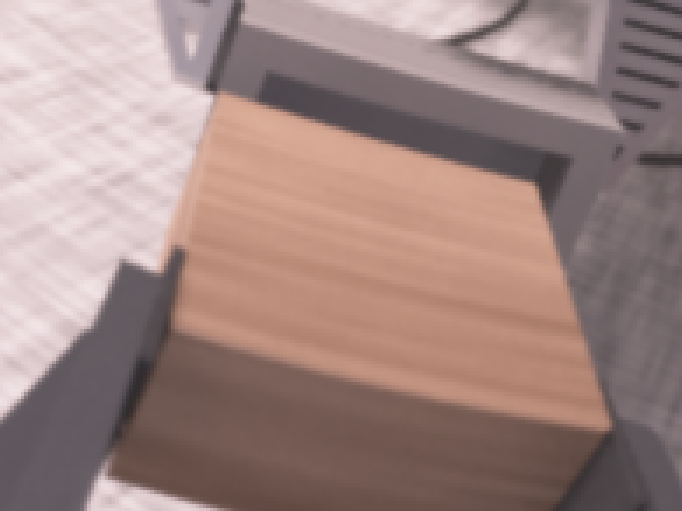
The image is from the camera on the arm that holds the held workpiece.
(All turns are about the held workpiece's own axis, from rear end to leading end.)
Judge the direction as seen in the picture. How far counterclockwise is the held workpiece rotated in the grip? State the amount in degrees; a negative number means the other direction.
+2

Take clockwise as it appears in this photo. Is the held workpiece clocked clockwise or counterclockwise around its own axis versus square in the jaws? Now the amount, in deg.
2° counterclockwise
